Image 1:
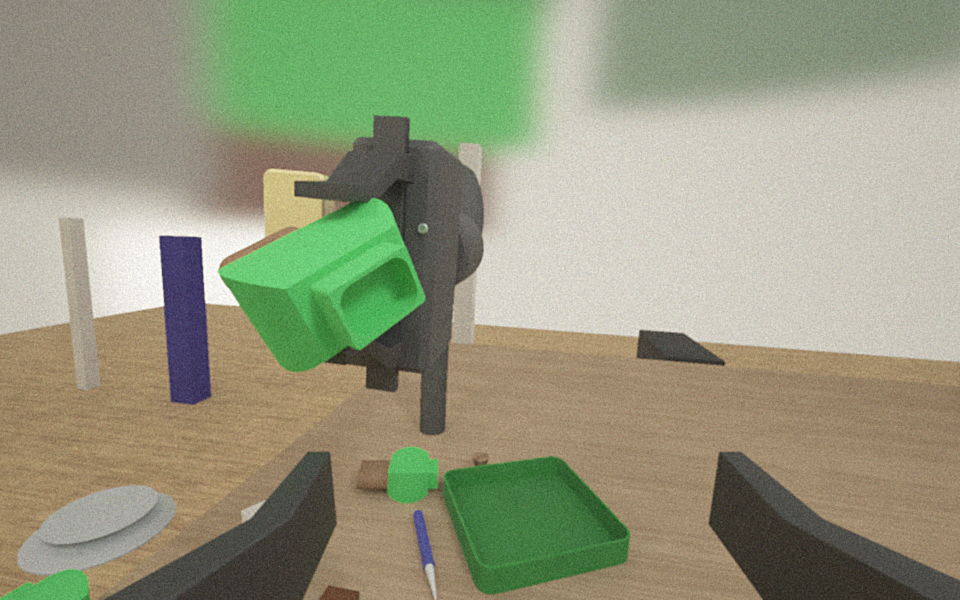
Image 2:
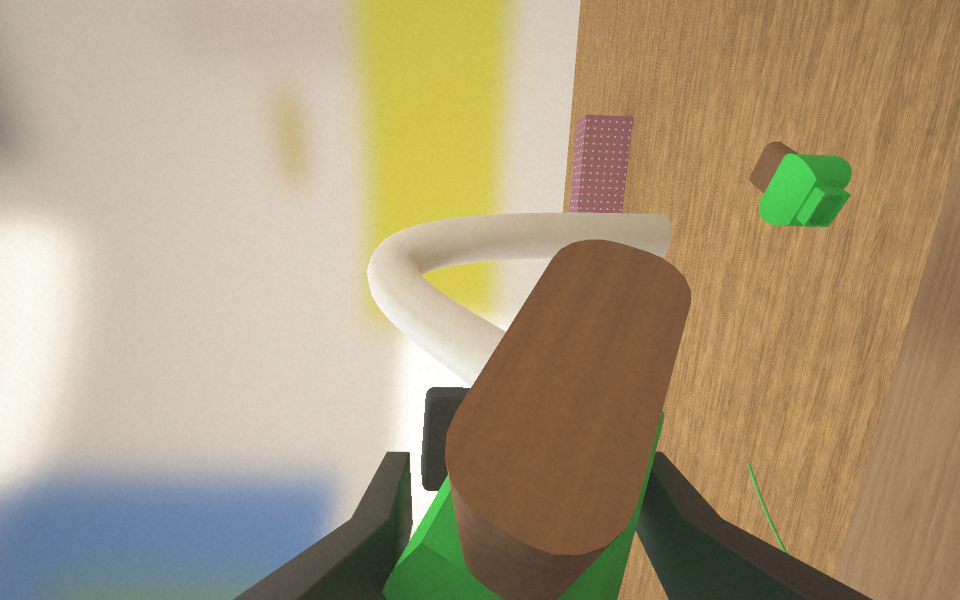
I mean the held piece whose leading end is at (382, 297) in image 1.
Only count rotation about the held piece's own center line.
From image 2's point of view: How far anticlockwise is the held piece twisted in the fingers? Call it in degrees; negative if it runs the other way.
-28

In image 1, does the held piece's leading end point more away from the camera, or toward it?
Toward

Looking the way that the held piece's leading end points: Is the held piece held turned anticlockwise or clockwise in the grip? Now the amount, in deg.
Clockwise, 28°
